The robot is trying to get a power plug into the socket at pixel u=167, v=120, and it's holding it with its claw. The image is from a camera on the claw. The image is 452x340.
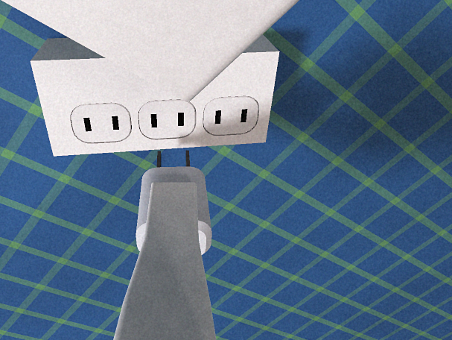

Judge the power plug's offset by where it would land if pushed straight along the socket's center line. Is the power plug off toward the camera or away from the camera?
away from the camera
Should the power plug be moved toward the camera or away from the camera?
toward the camera
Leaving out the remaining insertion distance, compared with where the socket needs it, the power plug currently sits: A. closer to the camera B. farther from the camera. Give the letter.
B
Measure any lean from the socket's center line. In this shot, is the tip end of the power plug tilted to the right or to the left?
It's tilted to the right.
